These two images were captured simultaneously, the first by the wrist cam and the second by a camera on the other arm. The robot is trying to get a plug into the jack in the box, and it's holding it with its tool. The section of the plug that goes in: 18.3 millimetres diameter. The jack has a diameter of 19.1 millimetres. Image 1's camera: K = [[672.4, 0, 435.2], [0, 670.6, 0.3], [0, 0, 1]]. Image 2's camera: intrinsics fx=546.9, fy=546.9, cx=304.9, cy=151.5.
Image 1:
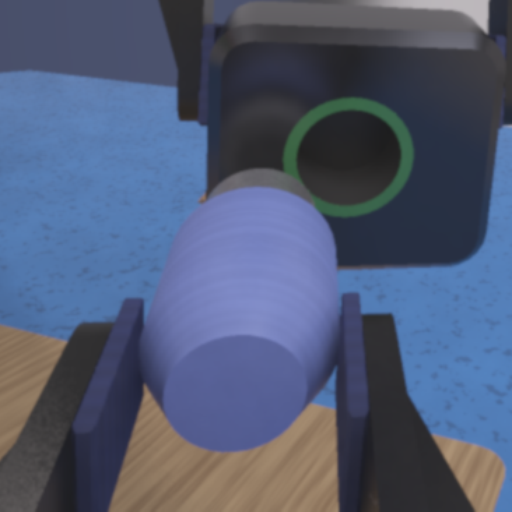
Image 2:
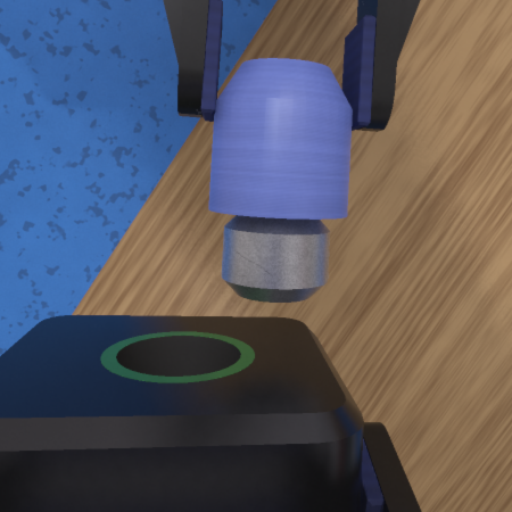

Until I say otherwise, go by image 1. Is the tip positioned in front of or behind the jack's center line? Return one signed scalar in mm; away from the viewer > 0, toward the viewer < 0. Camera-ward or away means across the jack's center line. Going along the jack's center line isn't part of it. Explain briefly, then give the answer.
Image 1: tip at (260, 211), jack at (349, 158)
Image 2: tip at (273, 293), jack at (180, 354)
Let g be the gap along the axis, d the offset away from image 1's camera, and s the offset to the right in image 1
s ≈ -15.2 mm
In image 1 it looks 6.2 mm out along the axis: 0.44 g + 0.89 d + 0.12 s = 6.2
In image 2 it looks 9.5 mm out along the axis: 0.95 g + 0.32 d = 9.5
Solving: g = 8.4 mm, d = 4.9 mm
Answer: 4.9
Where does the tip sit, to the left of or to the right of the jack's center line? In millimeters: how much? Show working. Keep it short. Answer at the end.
Tip at (260, 211), jack at (349, 158)
Gap along the axis ≈ 8.5 mm
Pushed straight in, it lands at (264, 186)
Its miss has a component of 85.3 px to the left
Scale that way ≈ 5.62 px/mm
Offset = 85.3 / 5.62 = 15.2 mm
Answer: 15.2 mm left
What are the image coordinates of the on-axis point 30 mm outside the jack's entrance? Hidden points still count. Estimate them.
(361, 254)
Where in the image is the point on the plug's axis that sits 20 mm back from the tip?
(250, 286)
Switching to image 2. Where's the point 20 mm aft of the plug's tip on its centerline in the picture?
(280, 177)
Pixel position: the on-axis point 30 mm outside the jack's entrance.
(191, 163)
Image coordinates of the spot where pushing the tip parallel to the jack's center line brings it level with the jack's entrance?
(271, 343)
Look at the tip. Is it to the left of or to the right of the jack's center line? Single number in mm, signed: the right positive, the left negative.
14.7
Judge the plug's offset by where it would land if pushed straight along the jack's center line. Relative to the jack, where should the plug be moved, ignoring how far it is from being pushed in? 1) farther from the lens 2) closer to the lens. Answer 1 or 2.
2
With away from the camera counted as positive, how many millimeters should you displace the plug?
-6.0 mm
